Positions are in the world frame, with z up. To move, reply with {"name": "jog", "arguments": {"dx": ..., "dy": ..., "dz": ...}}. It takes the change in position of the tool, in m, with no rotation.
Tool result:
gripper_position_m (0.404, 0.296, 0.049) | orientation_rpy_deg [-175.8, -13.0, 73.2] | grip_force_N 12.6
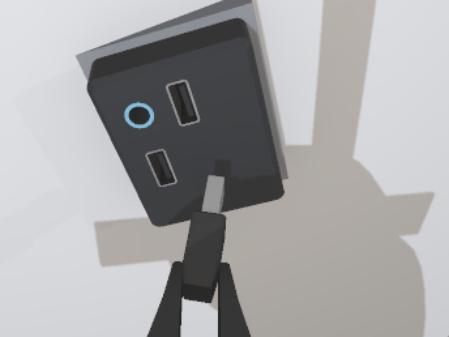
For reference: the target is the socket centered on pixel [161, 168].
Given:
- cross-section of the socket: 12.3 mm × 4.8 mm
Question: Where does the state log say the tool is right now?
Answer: (0.404, 0.296, 0.049)
